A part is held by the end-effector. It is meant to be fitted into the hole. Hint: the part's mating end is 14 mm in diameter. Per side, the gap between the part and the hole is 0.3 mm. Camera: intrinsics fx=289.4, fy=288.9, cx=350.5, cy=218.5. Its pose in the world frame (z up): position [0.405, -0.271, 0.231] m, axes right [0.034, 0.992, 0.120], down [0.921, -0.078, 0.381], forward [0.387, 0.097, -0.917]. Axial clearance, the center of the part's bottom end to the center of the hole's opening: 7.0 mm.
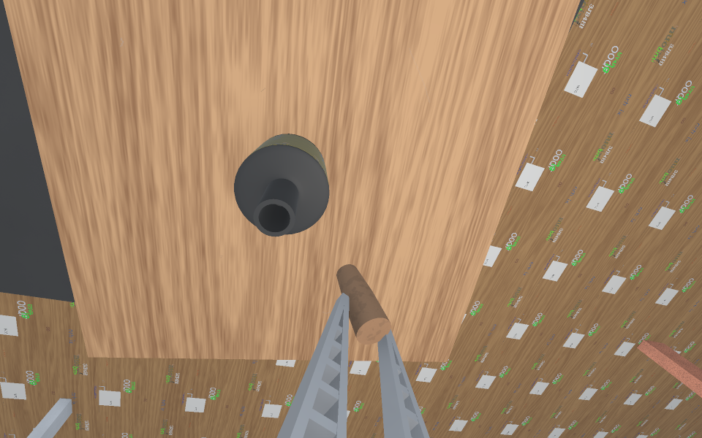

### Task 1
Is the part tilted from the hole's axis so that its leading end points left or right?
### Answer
Left
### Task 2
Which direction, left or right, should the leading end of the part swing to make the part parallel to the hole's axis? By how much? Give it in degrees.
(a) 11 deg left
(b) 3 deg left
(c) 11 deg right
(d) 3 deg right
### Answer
c
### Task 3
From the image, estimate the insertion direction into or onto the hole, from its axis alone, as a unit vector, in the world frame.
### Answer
[0.00, 0.00, -1.00]
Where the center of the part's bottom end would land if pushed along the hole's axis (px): x=345, y=265
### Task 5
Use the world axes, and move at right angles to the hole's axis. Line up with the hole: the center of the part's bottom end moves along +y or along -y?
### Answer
-y
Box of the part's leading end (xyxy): [336, 264, 357, 281]
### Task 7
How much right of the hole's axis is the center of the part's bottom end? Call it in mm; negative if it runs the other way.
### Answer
35
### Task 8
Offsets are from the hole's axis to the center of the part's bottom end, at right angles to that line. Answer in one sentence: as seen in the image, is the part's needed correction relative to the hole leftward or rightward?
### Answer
Its needed correction is leftward.
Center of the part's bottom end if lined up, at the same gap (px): x=272, y=224
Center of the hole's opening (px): x=274, y=218
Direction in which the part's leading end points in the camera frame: [-0.30, -0.48, 0.83]
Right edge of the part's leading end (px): x=357, y=271
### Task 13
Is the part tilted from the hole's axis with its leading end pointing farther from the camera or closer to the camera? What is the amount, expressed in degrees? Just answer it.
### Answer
6 deg closer
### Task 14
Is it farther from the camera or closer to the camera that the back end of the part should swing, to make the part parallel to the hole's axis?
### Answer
Closer
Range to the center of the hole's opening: 14.2 cm
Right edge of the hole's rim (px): x=290, y=218
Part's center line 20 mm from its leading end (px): x=360, y=301
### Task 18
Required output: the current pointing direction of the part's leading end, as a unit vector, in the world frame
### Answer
[-0.13, -0.18, -0.97]
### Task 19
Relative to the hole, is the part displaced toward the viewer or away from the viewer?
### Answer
Away from the viewer
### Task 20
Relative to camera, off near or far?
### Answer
Far
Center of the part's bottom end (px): x=346, y=273
